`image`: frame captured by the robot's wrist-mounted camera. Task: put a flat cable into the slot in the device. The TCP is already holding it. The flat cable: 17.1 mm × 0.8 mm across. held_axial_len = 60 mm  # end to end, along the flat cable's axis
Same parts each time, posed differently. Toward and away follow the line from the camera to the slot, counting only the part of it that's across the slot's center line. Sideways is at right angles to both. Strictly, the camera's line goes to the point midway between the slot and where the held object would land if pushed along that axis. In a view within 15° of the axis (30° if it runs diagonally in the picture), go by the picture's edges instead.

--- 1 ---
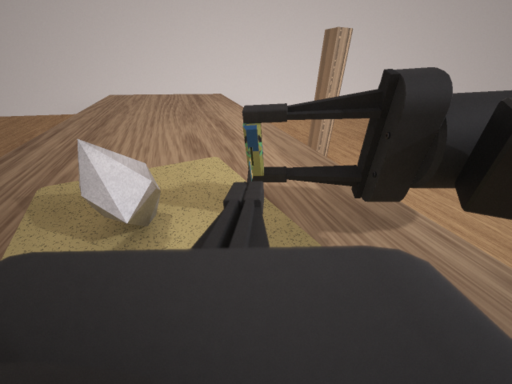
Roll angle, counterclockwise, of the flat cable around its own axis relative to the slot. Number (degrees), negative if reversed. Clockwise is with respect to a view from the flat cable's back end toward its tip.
0.0
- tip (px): (250,167)
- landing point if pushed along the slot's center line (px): (251,157)
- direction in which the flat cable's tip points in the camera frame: [0.03, -0.66, 0.75]
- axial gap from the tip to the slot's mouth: 15 mm

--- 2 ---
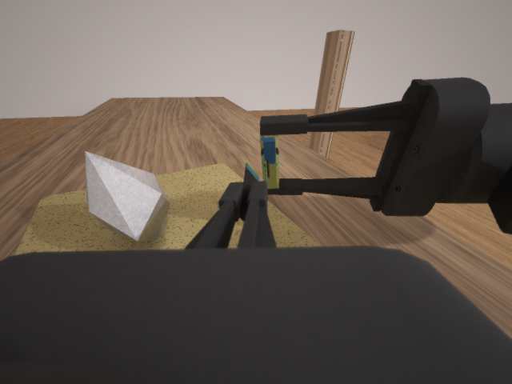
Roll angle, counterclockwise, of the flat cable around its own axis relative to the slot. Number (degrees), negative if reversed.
30.1
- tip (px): (253,167)
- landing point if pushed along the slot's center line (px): (253,166)
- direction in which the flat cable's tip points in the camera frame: [0.04, -0.64, 0.76]
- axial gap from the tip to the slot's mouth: 1 mm

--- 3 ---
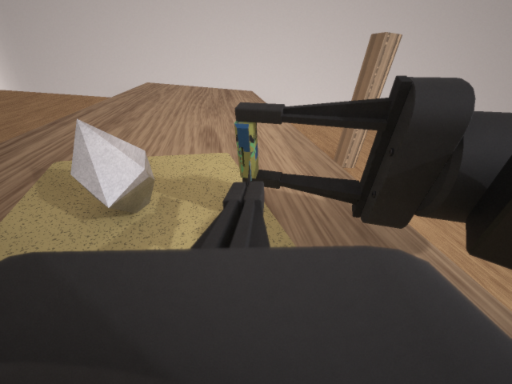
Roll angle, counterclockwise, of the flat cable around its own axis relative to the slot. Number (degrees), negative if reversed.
-0.7
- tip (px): (250,167)
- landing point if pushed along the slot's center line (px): (251,164)
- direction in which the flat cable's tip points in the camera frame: [0.03, -0.66, 0.75]
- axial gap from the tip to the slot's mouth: 4 mm
